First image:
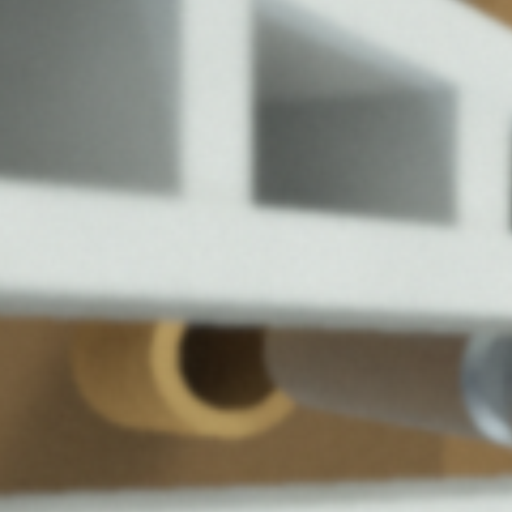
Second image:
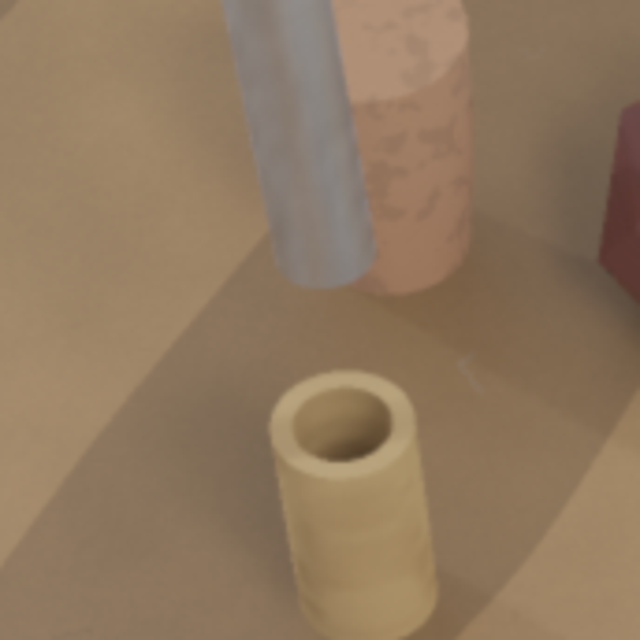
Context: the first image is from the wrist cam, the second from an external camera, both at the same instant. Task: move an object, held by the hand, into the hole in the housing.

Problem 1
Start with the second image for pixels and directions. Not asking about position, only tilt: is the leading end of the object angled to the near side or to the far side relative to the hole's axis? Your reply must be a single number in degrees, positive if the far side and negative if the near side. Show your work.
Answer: Leading end at (326, 260)
30 mm back along its center line: (280, 19)
If it were straight, that would be at (291, 25)
The difference has a component of 8.0 px to the far side
At about 7.79 px/mm, that's 8.0 / 7.79 = 1.0 mm
Its rear end leans asin(1.0 / 30) = 2° that way, so its leading end points to the near side
So: -2

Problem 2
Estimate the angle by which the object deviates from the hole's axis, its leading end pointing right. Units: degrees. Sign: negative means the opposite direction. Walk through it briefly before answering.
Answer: Leading end at (326, 260)
30 mm back along its center line: (280, 19)
If it were straight, that would be at (291, 25)
The difference has a component of 9.7 px left
At about 11.36 px/mm, that's 9.7 / 11.36 = 0.9 mm
Its rear end leans asin(0.9 / 30) = 2° that way, so its leading end points right
So: 2
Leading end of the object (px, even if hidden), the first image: (318, 348)
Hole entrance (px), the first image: (232, 356)
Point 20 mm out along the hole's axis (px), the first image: (311, 357)
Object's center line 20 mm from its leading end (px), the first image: (410, 360)
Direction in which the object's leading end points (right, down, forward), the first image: [-0.53, -0.06, 0.85]
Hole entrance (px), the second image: (342, 424)
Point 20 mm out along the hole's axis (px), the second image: (321, 285)
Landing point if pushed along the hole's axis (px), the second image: (351, 422)
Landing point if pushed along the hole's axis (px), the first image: (226, 348)

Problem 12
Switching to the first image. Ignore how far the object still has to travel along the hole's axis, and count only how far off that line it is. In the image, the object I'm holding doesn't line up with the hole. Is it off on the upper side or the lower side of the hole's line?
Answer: upper

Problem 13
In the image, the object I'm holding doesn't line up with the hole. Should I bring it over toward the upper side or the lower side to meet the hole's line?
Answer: lower
